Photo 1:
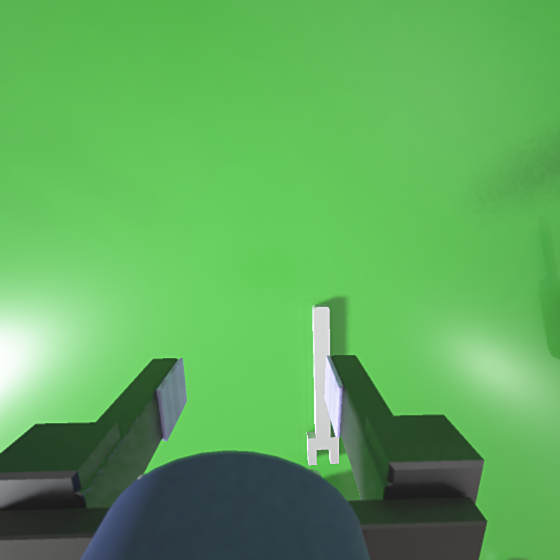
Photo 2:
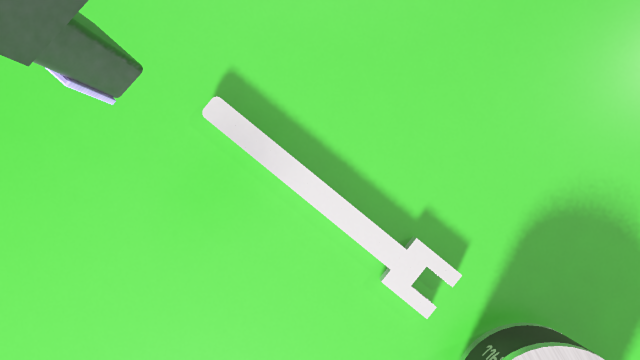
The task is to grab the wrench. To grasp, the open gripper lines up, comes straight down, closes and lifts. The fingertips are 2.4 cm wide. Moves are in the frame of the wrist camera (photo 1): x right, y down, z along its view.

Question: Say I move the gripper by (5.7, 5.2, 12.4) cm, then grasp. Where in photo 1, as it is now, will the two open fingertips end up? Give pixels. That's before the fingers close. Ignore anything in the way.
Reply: (291, 382) and (360, 381)

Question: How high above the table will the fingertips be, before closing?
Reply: 0.2 cm

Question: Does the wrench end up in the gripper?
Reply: Yes.
